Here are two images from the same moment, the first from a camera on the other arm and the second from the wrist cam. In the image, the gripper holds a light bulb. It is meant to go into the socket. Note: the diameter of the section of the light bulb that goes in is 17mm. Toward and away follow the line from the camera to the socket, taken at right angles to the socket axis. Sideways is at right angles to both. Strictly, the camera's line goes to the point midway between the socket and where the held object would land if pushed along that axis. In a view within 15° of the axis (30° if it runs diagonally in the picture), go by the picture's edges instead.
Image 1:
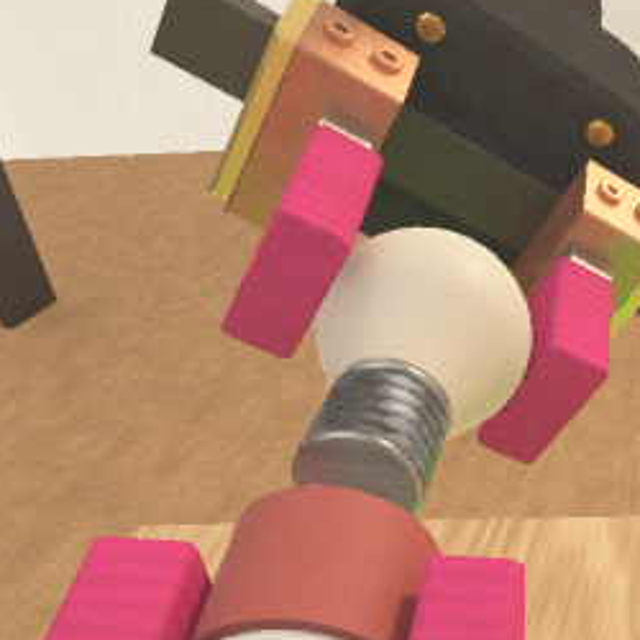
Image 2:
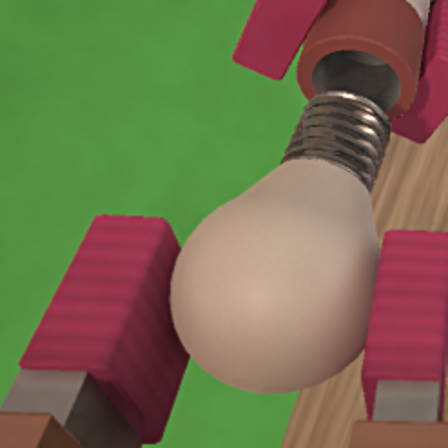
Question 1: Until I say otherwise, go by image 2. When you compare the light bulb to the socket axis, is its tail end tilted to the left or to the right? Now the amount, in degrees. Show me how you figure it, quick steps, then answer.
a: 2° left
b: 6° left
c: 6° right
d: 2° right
Leading end at (350, 118)
50 mm back along its center line: (253, 366)
If it were straight, that would be at (293, 357)
The difference has a component of 37.3 px to the left
At about 7.18 px/mm, that's 37.3 / 7.18 = 5.2 mm
Its tail end leans asin(5.2 / 50) = 6° that way, so its leading end points to the right
So: b
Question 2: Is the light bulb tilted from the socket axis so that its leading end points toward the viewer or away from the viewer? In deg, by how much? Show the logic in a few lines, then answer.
If it were straight, the light bulb would be seen about 45° from end-on
It's seen about 52° from end-on
Its tail end leans 52 - 45 = 7° away from the viewer, so its leading end points toward the viewer
So: toward, 7°
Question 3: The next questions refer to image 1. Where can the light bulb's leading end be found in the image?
(356, 485)
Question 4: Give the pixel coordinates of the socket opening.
(340, 549)
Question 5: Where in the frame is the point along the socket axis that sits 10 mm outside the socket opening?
(358, 486)
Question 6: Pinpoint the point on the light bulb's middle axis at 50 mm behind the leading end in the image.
(445, 292)
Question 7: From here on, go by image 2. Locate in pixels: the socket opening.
(356, 84)
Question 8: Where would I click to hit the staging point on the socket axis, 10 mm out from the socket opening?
(348, 118)
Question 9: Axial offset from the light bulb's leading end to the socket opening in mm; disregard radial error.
10.0 mm
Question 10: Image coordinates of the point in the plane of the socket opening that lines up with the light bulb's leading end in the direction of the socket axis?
(358, 84)
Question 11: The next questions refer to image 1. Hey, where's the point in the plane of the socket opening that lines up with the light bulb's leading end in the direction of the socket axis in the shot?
(338, 548)
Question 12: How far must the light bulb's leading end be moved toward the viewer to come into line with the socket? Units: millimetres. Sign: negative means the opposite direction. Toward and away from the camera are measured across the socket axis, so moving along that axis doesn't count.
-0.1
